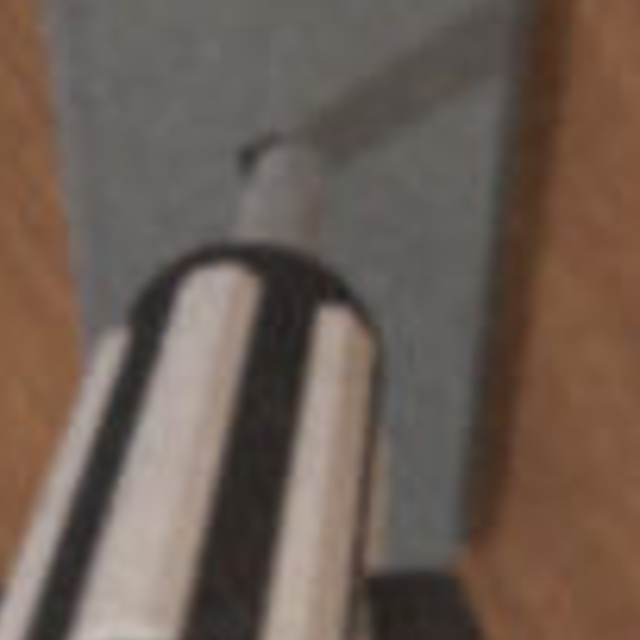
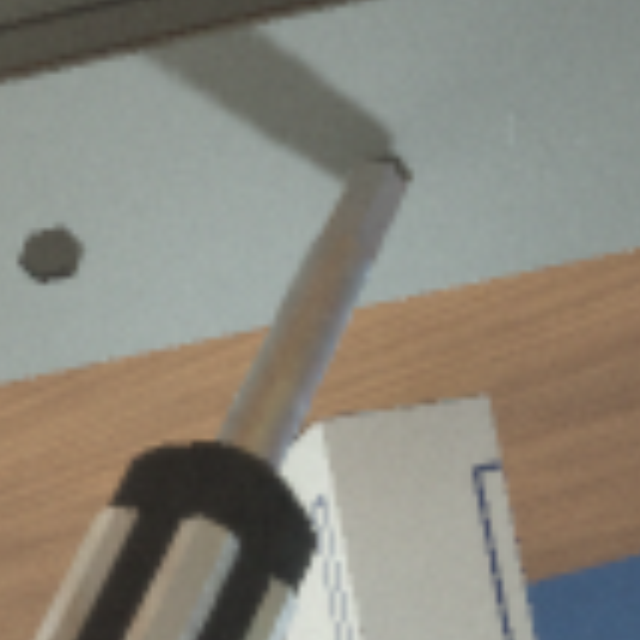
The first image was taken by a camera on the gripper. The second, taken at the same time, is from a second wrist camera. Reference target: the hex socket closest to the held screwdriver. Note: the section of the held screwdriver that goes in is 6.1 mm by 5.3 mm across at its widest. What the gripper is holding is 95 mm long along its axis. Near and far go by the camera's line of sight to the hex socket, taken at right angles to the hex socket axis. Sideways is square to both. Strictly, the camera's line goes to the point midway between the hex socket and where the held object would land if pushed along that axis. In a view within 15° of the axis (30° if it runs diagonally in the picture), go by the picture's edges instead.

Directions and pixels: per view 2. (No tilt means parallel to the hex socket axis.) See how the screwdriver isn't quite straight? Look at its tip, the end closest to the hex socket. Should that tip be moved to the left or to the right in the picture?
Left
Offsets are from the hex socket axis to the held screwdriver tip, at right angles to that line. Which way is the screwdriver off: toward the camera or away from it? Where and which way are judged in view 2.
Toward the camera, 1.4 mm.
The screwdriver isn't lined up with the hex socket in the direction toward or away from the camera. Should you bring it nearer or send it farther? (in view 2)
Farther
